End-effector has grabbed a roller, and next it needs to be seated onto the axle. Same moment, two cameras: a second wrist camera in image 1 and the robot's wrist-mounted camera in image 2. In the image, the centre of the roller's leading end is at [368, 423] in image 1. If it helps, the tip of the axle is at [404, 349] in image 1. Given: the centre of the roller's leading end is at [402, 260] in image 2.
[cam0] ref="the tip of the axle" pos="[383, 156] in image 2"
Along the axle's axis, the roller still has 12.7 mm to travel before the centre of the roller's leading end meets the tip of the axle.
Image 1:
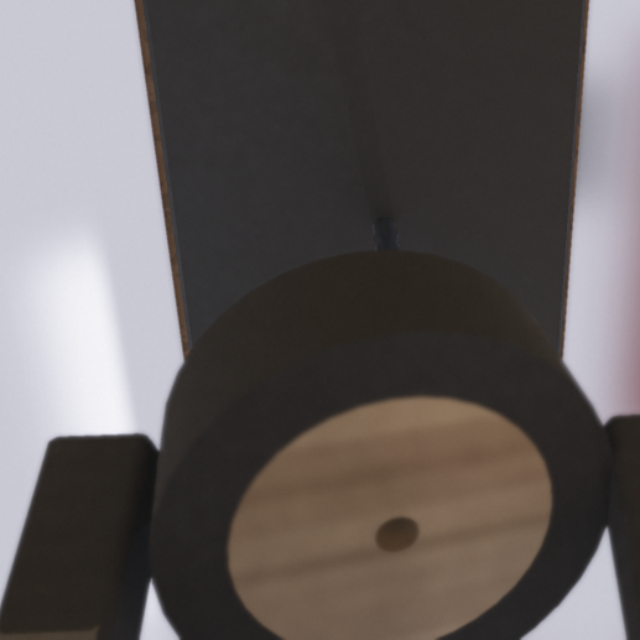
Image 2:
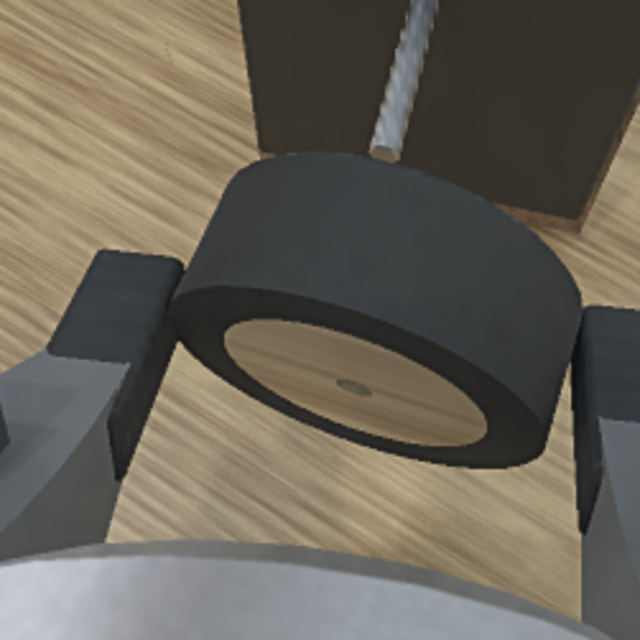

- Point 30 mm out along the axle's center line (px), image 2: [318, 400]
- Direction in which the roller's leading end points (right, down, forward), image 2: [0.31, -0.84, 0.44]
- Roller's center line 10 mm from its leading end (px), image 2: [371, 340]
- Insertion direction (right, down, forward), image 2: [0.20, -0.88, 0.43]
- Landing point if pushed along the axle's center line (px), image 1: [363, 356]
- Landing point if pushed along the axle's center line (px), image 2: [425, 163]
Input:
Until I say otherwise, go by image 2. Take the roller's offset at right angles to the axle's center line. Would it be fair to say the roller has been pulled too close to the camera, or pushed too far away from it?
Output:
pulled
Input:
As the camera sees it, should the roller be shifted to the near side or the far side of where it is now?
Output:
the far side
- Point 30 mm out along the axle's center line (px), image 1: [437, 541]
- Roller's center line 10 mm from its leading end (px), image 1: [386, 490]
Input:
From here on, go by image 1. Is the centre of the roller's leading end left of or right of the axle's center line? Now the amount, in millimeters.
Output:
5 mm left
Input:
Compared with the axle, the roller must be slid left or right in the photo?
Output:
Right
